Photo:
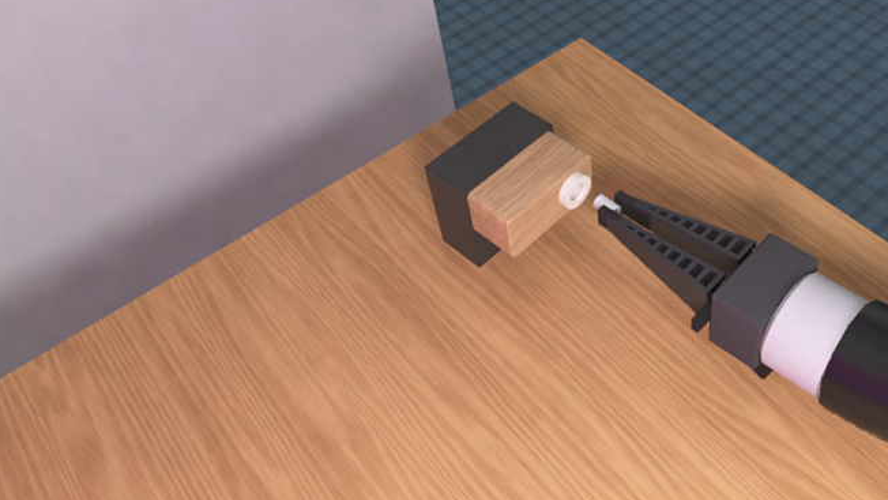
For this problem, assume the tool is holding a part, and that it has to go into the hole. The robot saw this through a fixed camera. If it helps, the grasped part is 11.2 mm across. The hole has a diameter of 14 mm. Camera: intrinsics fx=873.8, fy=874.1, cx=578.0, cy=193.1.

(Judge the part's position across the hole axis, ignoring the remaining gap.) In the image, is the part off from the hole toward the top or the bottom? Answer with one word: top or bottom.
top
